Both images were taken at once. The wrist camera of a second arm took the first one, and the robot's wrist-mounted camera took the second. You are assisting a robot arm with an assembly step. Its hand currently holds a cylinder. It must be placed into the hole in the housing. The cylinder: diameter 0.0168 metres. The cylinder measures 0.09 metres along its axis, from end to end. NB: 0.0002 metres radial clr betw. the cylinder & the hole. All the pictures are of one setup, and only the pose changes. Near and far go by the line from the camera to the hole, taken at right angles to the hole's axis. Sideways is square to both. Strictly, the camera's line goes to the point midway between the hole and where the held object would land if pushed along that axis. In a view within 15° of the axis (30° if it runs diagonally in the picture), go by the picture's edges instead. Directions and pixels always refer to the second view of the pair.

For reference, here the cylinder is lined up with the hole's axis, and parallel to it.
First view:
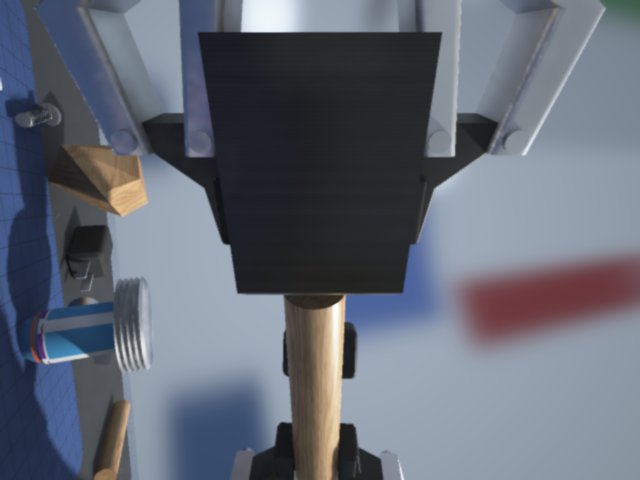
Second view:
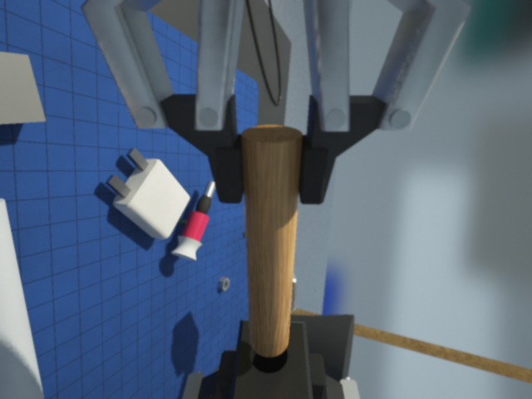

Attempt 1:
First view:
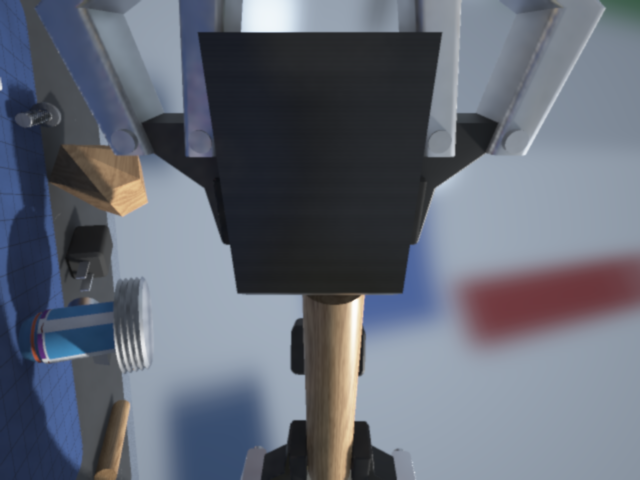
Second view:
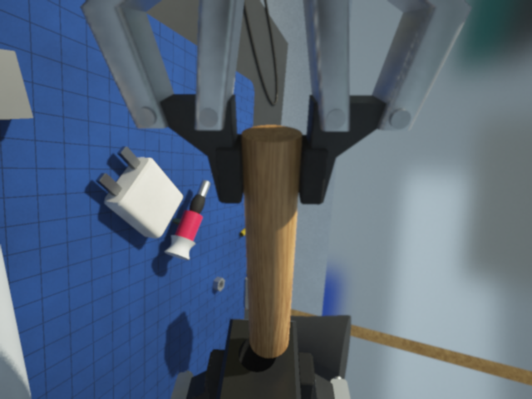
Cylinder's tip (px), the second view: (269, 339)

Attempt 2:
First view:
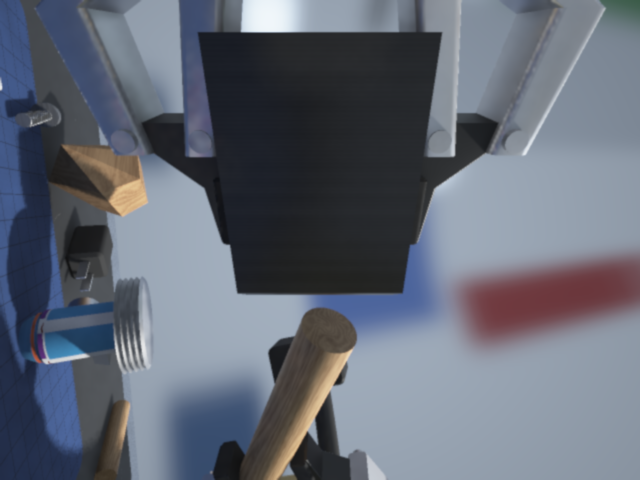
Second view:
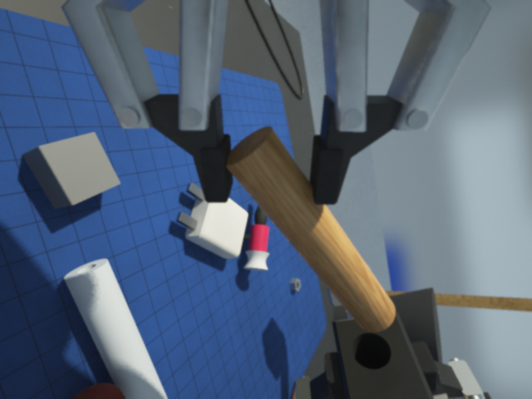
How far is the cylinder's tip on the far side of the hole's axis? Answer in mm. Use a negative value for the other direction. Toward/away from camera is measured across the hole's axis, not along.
2
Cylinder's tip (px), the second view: (374, 312)

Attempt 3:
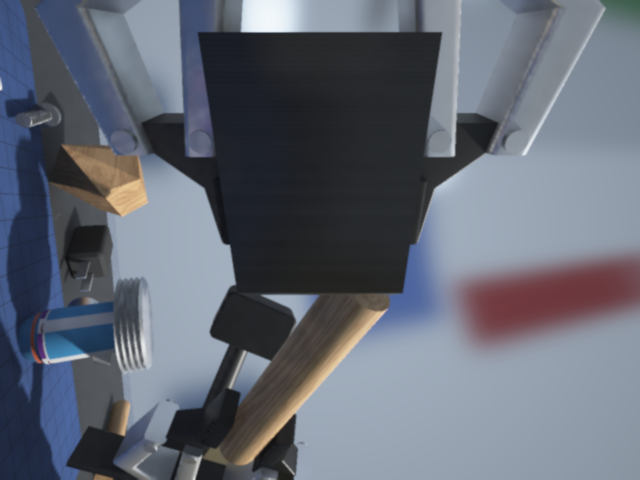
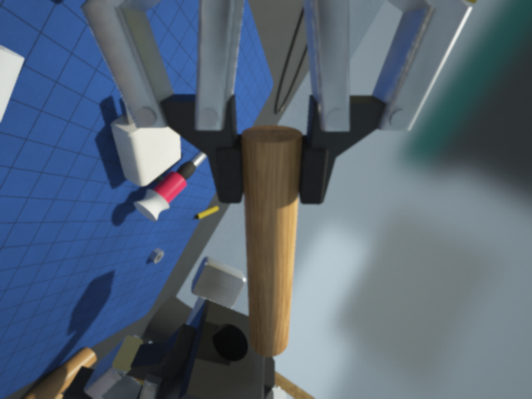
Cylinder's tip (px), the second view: (269, 338)
